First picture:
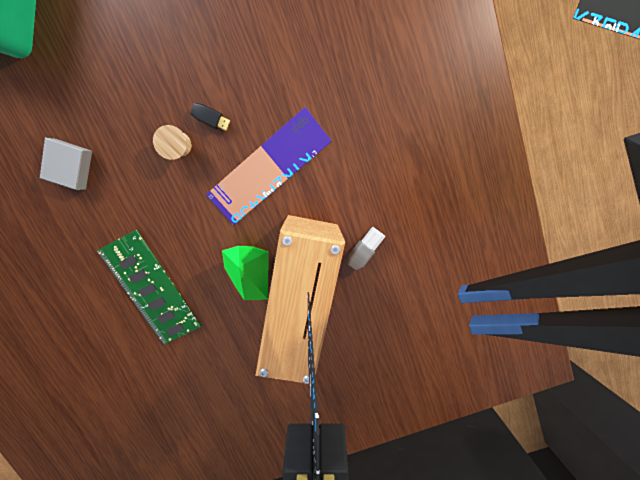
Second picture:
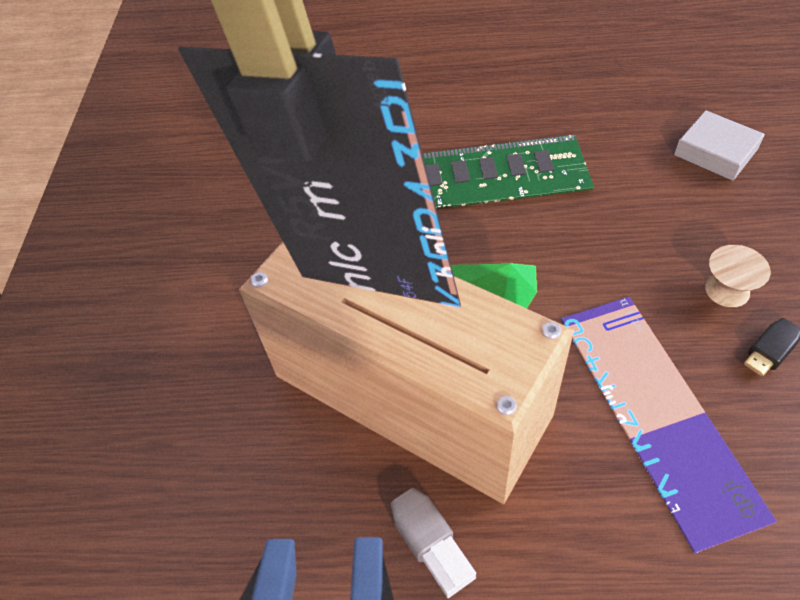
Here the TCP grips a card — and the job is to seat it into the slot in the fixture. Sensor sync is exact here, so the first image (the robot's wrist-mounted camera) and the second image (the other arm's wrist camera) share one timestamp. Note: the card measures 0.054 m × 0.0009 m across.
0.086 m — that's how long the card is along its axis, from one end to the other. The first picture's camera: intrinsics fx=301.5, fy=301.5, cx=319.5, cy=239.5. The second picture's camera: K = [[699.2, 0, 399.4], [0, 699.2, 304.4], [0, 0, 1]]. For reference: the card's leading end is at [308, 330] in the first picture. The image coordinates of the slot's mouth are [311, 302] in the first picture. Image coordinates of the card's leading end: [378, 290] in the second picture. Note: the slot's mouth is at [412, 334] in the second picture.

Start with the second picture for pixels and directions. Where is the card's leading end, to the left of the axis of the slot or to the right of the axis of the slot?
left
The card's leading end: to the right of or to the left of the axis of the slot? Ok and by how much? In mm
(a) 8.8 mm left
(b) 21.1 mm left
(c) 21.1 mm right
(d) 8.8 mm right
a
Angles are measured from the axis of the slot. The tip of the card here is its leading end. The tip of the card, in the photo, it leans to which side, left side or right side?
right
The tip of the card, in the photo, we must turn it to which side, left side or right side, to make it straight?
left
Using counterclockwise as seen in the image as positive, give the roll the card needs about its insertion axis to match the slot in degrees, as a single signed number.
-11.1
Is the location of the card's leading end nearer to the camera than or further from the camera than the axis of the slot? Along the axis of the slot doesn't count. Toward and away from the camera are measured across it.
further
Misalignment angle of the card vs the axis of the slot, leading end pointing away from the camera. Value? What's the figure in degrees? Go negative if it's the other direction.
-1.1
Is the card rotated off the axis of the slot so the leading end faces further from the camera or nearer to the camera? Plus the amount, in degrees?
1.1 degrees nearer
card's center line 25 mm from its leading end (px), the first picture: [310, 360]
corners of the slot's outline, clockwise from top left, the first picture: [318, 262], [321, 263], [305, 339], [302, 338]
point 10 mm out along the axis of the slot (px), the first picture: [311, 309]
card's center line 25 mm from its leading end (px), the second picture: [356, 238]
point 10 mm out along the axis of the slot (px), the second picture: [410, 317]
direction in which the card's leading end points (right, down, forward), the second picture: [0.22, 0.57, 0.80]
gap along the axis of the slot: 16.4 mm
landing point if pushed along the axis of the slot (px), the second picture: [383, 320]
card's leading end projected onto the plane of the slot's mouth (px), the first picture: [308, 317]
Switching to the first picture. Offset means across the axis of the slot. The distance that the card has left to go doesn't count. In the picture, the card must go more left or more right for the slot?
More right
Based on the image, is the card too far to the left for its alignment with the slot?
Yes
